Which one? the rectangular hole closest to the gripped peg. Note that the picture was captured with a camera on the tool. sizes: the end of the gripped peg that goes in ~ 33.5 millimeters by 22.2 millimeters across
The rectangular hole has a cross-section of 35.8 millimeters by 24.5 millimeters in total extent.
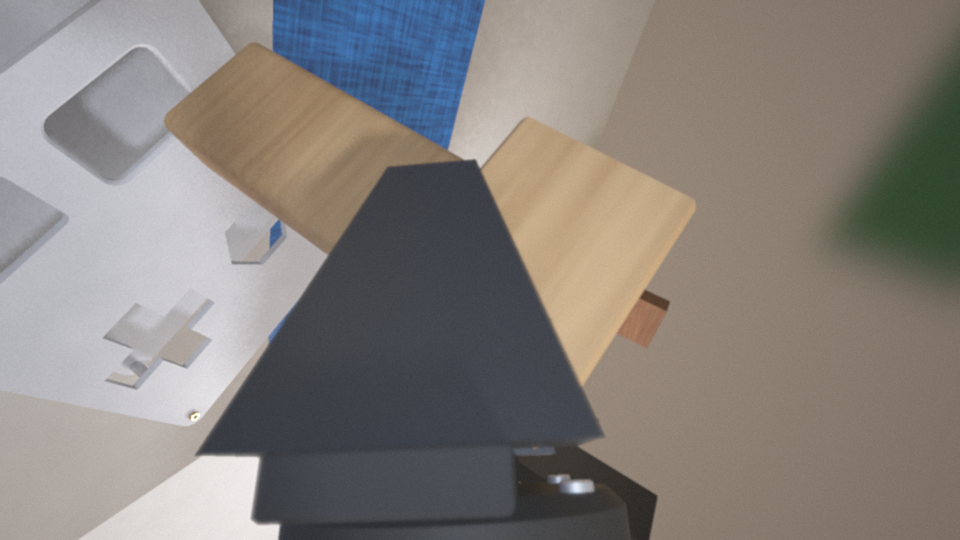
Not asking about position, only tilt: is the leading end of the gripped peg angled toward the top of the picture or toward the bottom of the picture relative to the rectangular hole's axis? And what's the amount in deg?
6° up
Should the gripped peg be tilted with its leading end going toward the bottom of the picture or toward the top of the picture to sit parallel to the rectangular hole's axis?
down
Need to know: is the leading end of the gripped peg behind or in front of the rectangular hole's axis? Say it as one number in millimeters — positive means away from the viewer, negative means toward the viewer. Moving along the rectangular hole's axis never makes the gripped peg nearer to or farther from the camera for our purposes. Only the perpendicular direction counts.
5.5
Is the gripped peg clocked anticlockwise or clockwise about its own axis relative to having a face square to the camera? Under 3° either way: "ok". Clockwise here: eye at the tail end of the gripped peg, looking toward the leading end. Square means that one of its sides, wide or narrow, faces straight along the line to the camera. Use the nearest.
clockwise
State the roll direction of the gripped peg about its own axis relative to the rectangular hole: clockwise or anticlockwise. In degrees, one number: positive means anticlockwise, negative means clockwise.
2
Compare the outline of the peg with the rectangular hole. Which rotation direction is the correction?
Clockwise
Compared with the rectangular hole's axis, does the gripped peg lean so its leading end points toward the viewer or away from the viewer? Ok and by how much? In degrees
2° toward
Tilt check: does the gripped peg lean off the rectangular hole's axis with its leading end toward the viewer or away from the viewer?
toward
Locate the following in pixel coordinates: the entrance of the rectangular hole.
[131, 117]
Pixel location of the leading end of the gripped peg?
[234, 108]
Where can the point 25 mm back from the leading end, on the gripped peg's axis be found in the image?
[295, 147]
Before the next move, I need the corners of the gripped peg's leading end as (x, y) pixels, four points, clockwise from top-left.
[157, 120], [256, 36], [295, 98], [214, 173]
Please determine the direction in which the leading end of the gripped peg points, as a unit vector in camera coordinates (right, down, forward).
[-0.80, -0.52, 0.30]
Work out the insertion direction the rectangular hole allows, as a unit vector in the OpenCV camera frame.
[-0.84, -0.43, 0.33]
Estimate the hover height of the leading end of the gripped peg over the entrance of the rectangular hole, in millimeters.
27.9
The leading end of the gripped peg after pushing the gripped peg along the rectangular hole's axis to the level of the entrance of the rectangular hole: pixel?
[173, 79]
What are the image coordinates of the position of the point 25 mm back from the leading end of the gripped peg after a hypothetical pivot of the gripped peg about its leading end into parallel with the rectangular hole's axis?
[298, 138]
